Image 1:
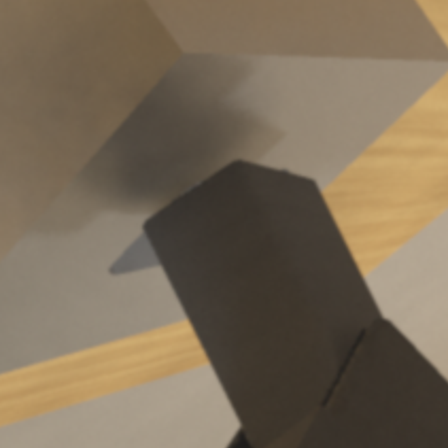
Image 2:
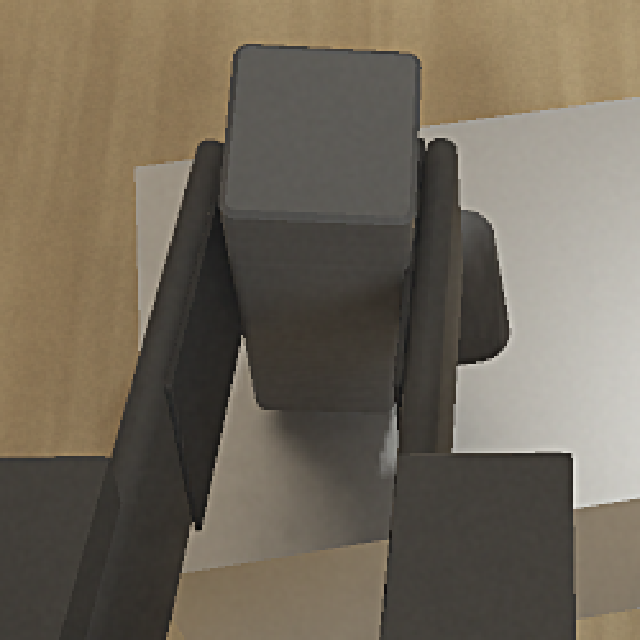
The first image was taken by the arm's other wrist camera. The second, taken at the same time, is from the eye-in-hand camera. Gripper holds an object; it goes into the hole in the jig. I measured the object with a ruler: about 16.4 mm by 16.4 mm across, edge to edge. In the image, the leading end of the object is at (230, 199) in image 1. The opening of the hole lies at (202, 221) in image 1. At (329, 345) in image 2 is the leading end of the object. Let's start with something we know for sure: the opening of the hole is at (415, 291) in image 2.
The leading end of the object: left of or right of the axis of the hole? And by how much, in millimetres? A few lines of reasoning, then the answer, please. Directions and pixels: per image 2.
Tip at (329, 345), hole at (415, 291)
Gap along the axis ≈ 3.4 mm
Pushed straight in, it lands at (332, 358)
Its miss has a component of 94.9 px left
Scale that way ≈ 8.16 px/mm
Offset = 94.9 / 8.16 = 11.6 mm
Answer: 11.6 mm left
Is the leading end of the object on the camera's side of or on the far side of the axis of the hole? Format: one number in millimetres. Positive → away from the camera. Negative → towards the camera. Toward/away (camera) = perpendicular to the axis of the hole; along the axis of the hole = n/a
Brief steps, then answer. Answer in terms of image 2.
Image 2: tip at (329, 345), hole at (415, 291)
Image 1: tip at (230, 199), hole at (202, 221)
Let g be the gap along the axis, d the offset away from image 2's camera, and s the offset to the right in image 2
s ≈ -11.6 mm
In image 2 it looks -4.7 mm out along the axis: 0.47 g + 0.88 d + 0.05 s = -4.7
In image 1 it looks -0.5 mm out along the axis: 0.96 g + 0.22 d + 0.2 s = -0.5
Solving: g = 3.4 mm, d = -6.5 mm
Answer: -6.5
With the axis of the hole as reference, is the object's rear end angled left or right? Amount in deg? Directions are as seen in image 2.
4° right
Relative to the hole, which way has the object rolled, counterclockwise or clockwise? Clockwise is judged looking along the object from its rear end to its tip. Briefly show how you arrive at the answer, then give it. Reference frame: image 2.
Across its tip, its midline runs from (265, 343) to (392, 348)
Matched to the hole, that would run from (265, 353) to (392, 338)
So it's rolled about 9° clockwise
Answer: clockwise
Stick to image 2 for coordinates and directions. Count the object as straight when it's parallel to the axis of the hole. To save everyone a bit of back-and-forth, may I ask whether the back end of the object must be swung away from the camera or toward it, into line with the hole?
Away
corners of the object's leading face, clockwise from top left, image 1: (141, 222), (236, 158), (312, 178), (224, 235)
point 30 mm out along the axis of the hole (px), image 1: (338, 402)
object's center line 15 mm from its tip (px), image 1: (284, 306)
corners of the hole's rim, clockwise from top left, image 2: (321, 230), (489, 205), (515, 356), (336, 384)
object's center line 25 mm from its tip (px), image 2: (327, 277)
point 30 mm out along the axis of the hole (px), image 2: (396, 163)
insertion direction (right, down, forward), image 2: [-0.01, 0.56, 0.83]
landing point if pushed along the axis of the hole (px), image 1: (213, 176)
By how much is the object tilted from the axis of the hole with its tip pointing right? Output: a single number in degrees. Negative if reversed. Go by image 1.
+10
